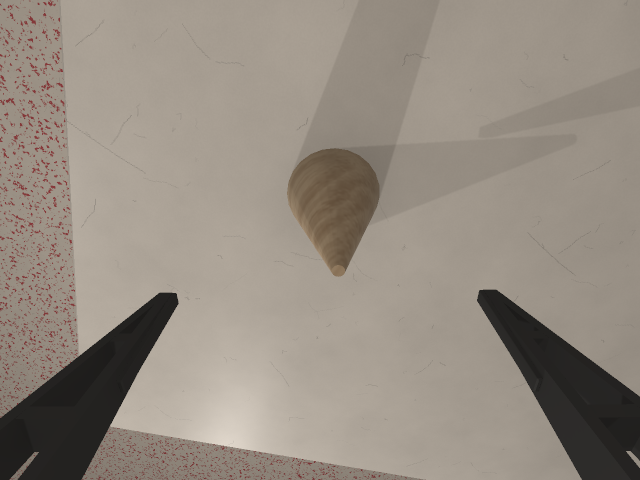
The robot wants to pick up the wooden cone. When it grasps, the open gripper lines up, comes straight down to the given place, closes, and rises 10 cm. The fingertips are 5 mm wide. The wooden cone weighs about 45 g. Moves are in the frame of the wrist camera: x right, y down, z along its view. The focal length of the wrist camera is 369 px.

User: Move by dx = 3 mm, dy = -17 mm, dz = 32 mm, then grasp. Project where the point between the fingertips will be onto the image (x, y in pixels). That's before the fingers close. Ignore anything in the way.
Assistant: [332, 247]

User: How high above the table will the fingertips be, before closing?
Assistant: 66 mm

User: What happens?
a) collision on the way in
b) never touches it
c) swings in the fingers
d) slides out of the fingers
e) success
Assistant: e

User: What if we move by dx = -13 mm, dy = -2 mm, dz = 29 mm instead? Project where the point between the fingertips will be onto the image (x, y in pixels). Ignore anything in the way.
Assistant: [294, 281]

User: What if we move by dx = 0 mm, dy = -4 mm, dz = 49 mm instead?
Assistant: [324, 272]
